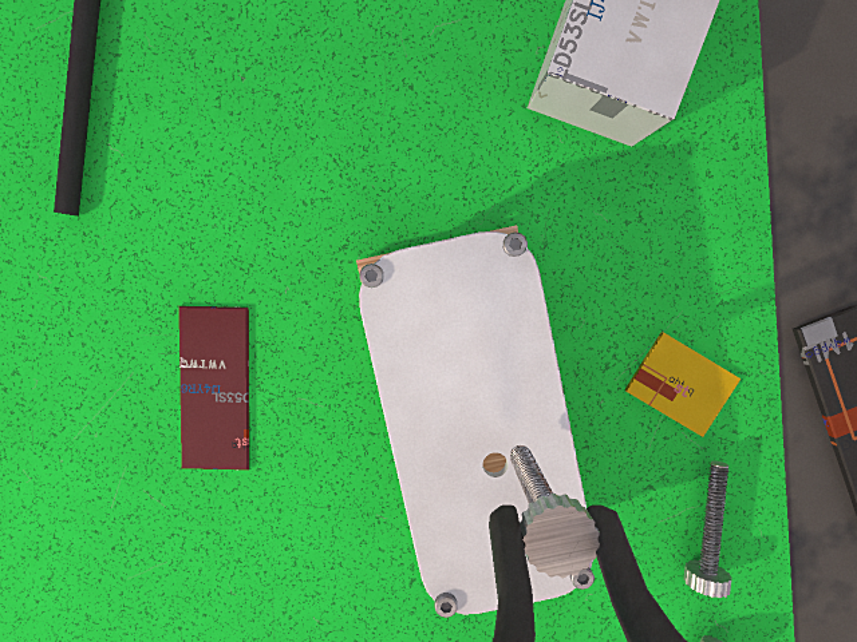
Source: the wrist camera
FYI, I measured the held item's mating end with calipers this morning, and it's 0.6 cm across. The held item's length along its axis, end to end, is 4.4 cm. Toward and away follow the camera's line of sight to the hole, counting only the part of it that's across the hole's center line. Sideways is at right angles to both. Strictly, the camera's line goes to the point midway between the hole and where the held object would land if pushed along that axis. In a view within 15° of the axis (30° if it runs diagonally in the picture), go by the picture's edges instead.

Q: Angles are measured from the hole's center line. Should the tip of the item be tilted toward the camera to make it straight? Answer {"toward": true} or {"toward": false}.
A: {"toward": false}
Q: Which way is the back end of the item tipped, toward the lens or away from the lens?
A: Away from the lens
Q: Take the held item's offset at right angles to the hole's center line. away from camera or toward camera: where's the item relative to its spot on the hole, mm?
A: toward camera, 3.2 mm
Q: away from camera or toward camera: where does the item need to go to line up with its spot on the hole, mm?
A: away from camera, 3.2 mm
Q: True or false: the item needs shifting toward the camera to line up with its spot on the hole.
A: False
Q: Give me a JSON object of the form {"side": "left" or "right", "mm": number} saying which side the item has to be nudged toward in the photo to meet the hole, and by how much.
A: {"side": "left", "mm": 7.5}
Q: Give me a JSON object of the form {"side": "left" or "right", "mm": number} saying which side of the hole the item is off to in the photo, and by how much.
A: {"side": "right", "mm": 7.5}
